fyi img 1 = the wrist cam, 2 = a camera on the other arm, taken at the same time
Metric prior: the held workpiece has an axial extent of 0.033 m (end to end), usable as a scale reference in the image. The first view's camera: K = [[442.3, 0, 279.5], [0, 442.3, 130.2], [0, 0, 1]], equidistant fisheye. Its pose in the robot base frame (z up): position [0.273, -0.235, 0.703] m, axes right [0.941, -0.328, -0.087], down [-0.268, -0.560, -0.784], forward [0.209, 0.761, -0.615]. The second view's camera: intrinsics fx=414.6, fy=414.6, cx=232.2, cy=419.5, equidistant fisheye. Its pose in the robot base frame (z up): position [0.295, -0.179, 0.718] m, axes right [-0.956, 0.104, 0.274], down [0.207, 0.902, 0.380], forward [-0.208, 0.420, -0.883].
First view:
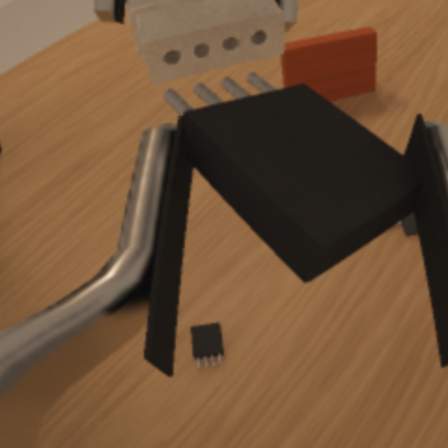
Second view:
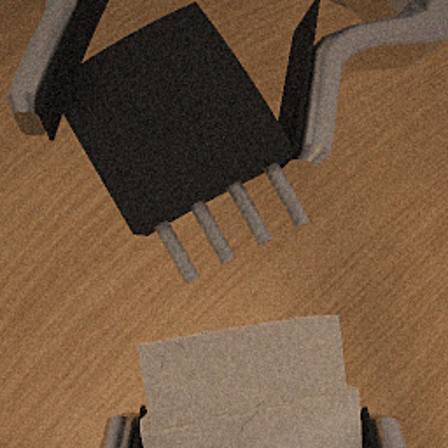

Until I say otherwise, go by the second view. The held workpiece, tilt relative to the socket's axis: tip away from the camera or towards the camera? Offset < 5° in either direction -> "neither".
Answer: Away

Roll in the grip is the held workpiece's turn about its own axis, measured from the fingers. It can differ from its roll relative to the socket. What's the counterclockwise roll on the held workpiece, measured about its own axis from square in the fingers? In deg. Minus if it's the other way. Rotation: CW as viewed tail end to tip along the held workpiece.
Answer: -17

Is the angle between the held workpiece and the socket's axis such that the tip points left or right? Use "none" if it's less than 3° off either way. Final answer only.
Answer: Right

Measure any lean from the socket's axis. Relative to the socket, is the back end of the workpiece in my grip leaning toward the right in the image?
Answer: No

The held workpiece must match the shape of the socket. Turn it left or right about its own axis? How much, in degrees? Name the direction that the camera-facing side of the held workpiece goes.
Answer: Right, 19°

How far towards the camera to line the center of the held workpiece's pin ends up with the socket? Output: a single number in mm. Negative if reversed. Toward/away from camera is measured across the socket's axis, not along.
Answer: 0.6

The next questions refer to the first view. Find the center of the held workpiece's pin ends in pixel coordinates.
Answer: [212, 85]

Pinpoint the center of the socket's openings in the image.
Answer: [216, 48]

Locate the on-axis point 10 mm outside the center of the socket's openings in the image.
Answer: [232, 84]

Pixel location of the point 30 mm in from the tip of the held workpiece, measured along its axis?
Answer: [358, 210]

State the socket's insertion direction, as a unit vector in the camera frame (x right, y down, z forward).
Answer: [-0.34, -0.69, 0.64]

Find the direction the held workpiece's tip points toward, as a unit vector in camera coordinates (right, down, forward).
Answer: [-0.65, -0.54, 0.54]

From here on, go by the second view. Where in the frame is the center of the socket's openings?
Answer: [235, 328]

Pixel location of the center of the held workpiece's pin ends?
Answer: [247, 251]

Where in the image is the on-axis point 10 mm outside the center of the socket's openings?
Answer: [223, 248]

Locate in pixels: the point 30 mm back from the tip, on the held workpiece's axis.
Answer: [135, 64]

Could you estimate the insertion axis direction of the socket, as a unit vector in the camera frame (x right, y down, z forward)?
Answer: [0.15, 0.95, 0.26]

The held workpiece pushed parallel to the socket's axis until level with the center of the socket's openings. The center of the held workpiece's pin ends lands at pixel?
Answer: [258, 324]

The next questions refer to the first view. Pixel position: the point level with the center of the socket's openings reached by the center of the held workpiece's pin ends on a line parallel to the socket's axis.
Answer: [199, 51]
